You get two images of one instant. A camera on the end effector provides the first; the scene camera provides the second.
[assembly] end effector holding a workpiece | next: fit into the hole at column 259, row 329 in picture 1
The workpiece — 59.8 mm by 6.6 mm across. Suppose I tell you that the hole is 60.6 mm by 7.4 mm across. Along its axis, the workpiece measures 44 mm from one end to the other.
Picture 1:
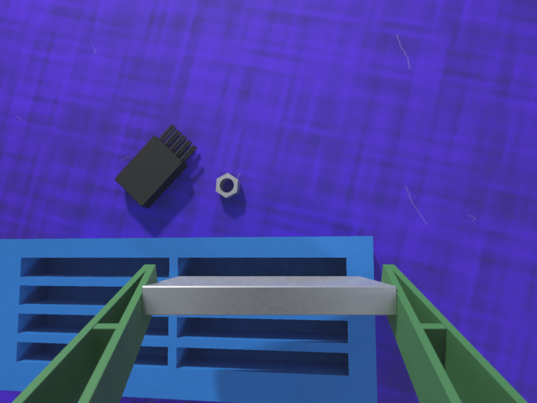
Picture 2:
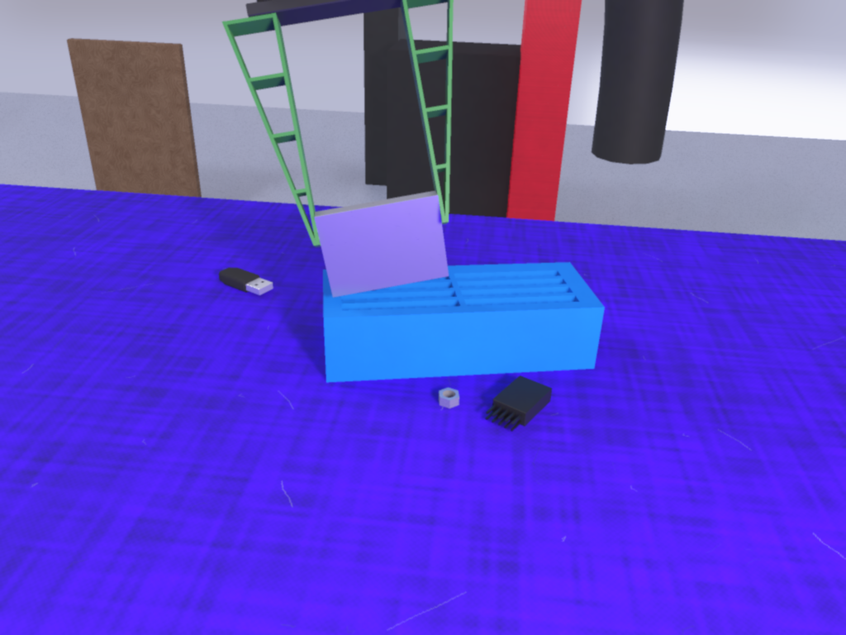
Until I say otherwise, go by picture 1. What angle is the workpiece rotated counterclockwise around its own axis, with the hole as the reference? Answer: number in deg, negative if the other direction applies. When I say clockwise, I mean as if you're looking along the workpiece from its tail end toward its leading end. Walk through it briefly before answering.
Across its leading end, its midline runs from (178, 286) to (359, 286)
Matched to the hole, that would run from (178, 286) to (359, 285)
So it's rolled about 0°
Answer: 0
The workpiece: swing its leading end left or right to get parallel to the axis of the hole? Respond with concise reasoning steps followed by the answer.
Leading end at (269, 286)
30 mm back along its center line: (269, 294)
If it were straight, that would be at (250, 296)
The difference has a component of 18.6 px right
At about 3.7 px/mm, that's 18.6 / 3.7 = 5.0 mm
Its tail end leans asin(5.0 / 30) = 10° that way, so its leading end points left
Answer: Right
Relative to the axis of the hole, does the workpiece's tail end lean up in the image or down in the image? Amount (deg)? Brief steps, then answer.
Leading end at (269, 286)
30 mm back along its center line: (269, 294)
If it were straight, that would be at (250, 296)
The difference has a component of 1.2 px up in the image
At about 3.83 px/mm, that's 1.2 / 3.83 = 0.3 mm
Its tail end leans asin(0.3 / 30) = 1° that way, so its leading end points down in the image
Answer: Up, 1°
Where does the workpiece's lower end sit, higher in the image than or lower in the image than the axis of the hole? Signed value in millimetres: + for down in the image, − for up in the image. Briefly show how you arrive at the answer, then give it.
Leading end at (269, 286), hole at (259, 329)
Gap along the axis ≈ 9.4 mm
Pushed straight in, it lands at (273, 284)
Its miss has a component of 46.0 px up in the image
Scale that way ≈ 2.91 px/mm
Offset = 46.0 / 2.91 = 15.8 mm
Answer: -15.8
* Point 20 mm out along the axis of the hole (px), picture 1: (247, 341)
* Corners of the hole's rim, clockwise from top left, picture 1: (177, 317), (347, 320), (348, 343), (176, 338)
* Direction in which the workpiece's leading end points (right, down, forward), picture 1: [0.00, 0.11, 0.99]
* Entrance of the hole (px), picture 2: (397, 286)
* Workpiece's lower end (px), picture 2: (390, 284)
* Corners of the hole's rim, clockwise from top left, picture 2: (340, 285), (451, 281), (453, 287), (340, 291)
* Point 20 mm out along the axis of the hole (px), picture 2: (397, 252)
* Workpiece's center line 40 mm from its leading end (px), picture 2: (377, 211)
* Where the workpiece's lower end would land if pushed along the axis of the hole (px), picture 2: (390, 300)
